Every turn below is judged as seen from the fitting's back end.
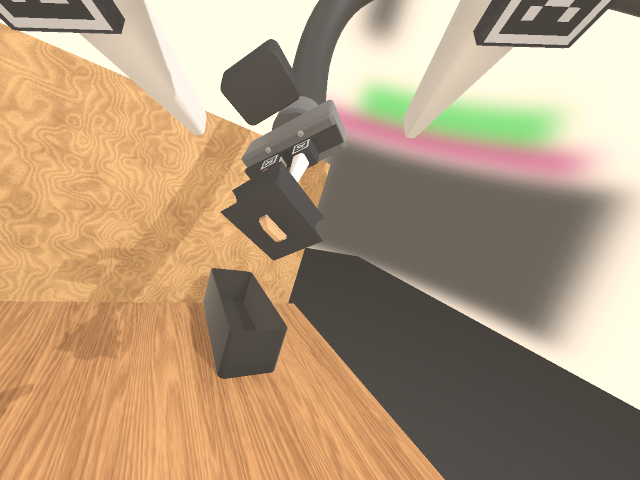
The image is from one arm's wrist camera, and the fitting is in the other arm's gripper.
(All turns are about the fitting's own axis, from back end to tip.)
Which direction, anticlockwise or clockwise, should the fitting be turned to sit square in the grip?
Anticlockwise
